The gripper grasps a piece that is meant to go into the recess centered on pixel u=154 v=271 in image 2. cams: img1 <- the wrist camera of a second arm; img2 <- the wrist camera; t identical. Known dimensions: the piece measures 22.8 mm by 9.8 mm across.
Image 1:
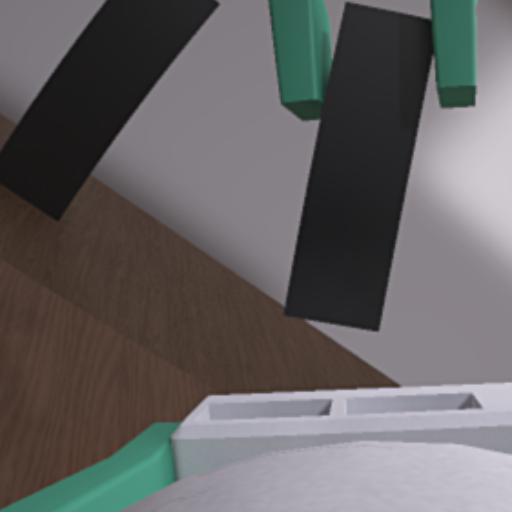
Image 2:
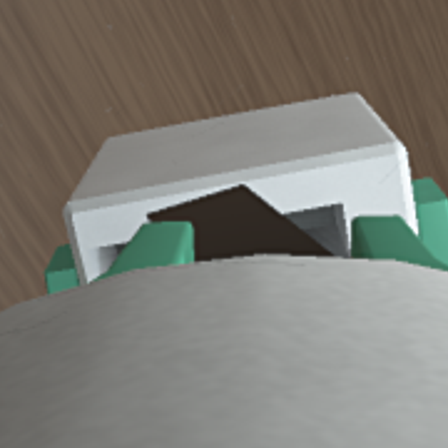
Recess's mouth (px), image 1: [265, 409]
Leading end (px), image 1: [330, 321]
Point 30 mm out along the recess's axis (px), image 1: [256, 275]
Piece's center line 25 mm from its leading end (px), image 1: [349, 219]
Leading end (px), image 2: [200, 219]
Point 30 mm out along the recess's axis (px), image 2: [145, 315]
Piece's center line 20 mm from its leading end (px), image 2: [219, 240]
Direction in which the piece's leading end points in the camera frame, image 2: [-0.35, -0.17, 0.92]
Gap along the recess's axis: 17.3 mm
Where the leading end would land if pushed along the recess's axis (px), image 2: [202, 199]
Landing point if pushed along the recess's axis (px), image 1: [334, 392]

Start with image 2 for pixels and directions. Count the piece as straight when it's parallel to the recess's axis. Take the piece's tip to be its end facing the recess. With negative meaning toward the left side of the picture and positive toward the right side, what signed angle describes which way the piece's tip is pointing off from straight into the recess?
-12°

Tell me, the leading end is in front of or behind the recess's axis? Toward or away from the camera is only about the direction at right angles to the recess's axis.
In front

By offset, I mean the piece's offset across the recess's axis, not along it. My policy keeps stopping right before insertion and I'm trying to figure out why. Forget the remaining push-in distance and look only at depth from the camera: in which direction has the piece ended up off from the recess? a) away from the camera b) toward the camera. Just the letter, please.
b

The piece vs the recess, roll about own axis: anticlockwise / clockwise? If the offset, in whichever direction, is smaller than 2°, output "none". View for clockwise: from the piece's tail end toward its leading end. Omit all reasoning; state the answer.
Anticlockwise

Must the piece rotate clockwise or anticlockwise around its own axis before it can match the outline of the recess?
Clockwise

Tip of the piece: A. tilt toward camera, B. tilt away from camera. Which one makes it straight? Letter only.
A

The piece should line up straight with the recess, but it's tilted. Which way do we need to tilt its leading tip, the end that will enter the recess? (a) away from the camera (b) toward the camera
b

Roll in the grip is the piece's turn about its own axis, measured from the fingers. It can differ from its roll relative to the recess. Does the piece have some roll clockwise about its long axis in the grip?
No

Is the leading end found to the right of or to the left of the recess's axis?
Right

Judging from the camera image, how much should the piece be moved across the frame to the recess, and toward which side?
8.5 mm toward the left

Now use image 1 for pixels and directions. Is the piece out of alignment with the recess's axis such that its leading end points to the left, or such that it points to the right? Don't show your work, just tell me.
Left

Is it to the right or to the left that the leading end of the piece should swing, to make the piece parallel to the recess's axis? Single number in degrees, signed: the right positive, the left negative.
13
